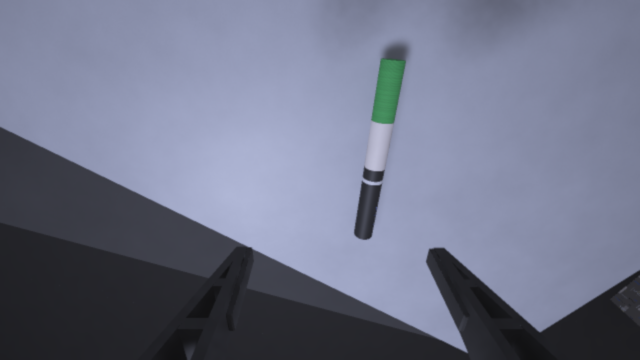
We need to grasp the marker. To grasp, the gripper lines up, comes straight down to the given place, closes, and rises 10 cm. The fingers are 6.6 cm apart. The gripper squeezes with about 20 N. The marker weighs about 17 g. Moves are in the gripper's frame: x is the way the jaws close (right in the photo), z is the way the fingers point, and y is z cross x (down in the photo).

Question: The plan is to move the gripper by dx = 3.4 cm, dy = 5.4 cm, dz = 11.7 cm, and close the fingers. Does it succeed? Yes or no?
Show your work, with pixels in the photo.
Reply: Open fingertips: (327, 206) and (406, 206)
Their height above the table: 0.5 cm
Way in: clear.
The fingers overlap it by 1.1 cm from their tips.
Width at the pads: 1.5 cm
Once gripped, the pads press on it head-on.
Weight: about 17 g
Center of mass: (375, 159), 4.4 cm horizontally from the middle of where it's gripped
The pads can hold that.
Answer: Yes

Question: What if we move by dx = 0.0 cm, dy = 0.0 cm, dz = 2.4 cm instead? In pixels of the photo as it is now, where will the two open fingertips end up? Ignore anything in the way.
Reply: (264, 217) and (409, 218)

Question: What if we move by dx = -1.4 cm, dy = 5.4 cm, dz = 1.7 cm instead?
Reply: (242, 310) and (368, 310)
